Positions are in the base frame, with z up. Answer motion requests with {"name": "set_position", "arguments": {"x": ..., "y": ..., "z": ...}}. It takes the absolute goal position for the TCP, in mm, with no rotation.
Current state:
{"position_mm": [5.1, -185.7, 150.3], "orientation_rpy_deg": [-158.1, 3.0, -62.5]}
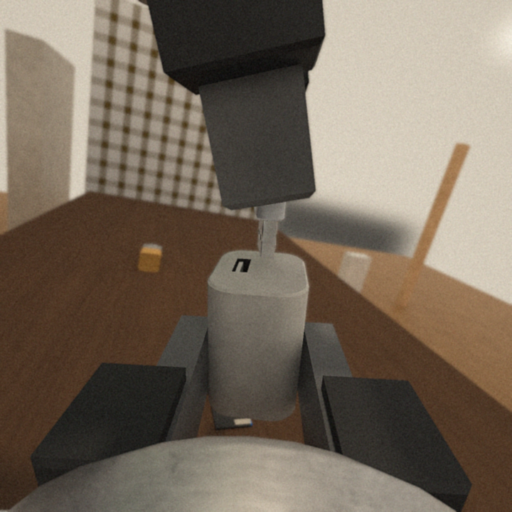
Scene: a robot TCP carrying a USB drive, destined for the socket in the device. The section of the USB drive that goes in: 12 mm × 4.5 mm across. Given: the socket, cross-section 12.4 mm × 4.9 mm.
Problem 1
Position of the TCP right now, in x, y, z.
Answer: [5.1, -185.7, 150.3]
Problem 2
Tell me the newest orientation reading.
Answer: [-158.1, 3.0, -62.5]
